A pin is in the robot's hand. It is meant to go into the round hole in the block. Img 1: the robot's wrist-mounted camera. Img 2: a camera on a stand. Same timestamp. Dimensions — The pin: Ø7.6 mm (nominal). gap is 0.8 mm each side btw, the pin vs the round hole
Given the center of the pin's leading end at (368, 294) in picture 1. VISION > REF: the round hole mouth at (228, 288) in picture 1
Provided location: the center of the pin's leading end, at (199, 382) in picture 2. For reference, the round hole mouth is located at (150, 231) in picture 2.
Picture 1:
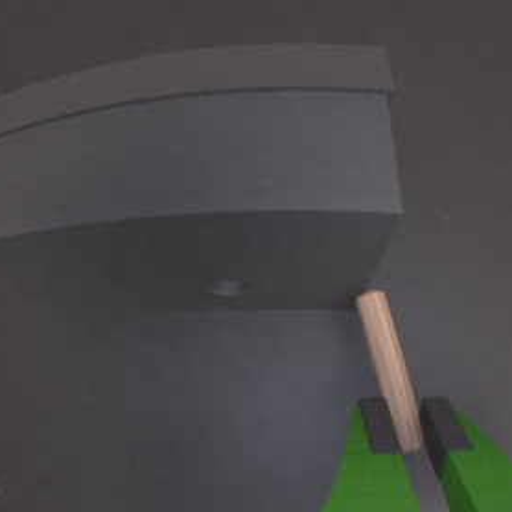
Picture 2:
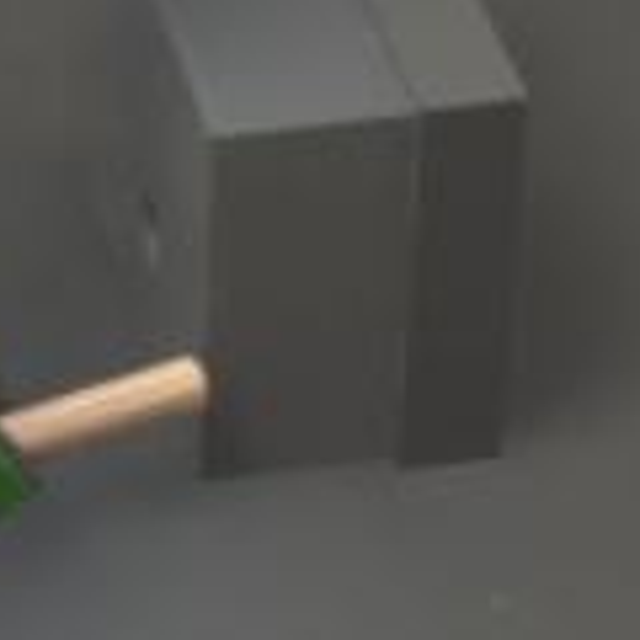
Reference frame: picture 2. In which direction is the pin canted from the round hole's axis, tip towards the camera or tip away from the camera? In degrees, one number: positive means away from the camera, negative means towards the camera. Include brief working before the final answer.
If it were straight, the pin would be seen about 79° from end-on
It's seen about 69° from end-on
Its back end leans 79 - 69 = 10° towards the camera, so its tip points away from the camera
Answer: 10
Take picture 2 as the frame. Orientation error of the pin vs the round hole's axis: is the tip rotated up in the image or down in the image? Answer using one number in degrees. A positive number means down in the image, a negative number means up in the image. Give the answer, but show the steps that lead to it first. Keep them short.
Tip at (199, 382)
20 mm back along its center line: (68, 424)
If it were straight, that would be at (56, 400)
The difference has a component of 25.7 px down in the image
At about 7.36 px/mm, that's 25.7 / 7.36 = 3.5 mm
Its back end leans asin(3.5 / 20) = 10° that way, so its tip points up in the image
Answer: -10
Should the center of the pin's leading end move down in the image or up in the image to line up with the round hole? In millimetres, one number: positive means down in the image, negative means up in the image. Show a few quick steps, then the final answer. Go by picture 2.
Tip at (199, 382), round hole at (150, 231)
Gap along the axis ≈ 0.9 mm
Pushed straight in, it lands at (205, 381)
Its miss has a component of 155.4 px down in the image
Scale that way ≈ 7.19 px/mm
Offset = 155.4 / 7.19 = 21.6 mm
Answer: -21.6
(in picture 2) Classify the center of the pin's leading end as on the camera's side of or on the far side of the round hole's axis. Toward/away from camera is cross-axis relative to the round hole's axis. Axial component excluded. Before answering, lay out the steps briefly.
Picture 2: tip at (199, 382), round hole at (150, 231)
Picture 1: tip at (368, 294), round hole at (228, 288)
Let g be the gap along the axis, d the offset away from picture 2's camera, and s the offset downward in picture 2
s ≈ 21.6 mm
In picture 2 it looks -4.4 mm out along the axis: 0.98 g + 0.19 d = -4.4
In picture 1 it looks 34.7 mm across the axis (right is positive): -0.69 d + 0.72 s = 34.7
Solving: g = 0.9 mm, d = -27.8 mm
Answer: camera's side
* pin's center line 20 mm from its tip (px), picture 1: (390, 370)
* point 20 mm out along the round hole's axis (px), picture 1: (225, 368)
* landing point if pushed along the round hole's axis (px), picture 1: (368, 290)
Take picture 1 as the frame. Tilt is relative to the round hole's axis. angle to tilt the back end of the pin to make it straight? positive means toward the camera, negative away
+2°
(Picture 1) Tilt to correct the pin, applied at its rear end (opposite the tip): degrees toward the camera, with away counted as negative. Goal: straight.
2°
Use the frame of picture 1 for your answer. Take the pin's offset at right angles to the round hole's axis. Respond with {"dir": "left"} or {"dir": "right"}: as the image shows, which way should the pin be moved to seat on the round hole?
{"dir": "left"}
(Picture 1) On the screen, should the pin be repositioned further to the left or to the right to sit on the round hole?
It should be repositioned further to the left.
